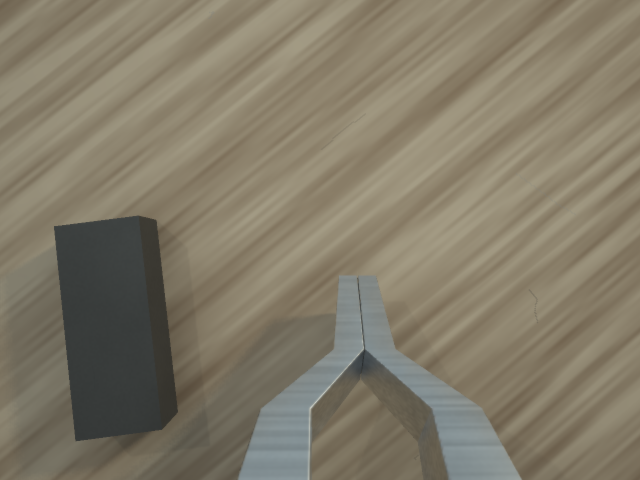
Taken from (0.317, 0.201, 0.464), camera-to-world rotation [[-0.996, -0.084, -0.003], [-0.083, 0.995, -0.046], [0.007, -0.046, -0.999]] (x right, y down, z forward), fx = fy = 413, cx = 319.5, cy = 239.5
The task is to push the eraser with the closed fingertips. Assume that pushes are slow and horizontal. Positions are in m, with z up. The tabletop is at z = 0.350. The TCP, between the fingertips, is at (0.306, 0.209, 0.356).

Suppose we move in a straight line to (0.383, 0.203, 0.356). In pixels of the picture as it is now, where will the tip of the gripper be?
(64, 246)

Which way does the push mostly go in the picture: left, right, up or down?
left

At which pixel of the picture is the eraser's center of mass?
(118, 323)

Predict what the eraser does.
It slides, and turns counterclockwise by about 45° (seen from above).
